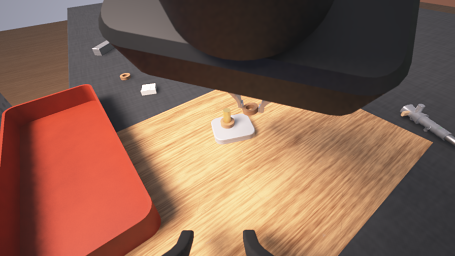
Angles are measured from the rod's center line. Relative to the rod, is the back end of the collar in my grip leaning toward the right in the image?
No

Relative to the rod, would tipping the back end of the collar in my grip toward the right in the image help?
Yes

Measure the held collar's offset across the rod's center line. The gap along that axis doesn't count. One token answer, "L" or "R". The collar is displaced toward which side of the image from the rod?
R

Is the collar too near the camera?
Yes

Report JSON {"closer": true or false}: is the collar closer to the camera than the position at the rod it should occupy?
{"closer": true}
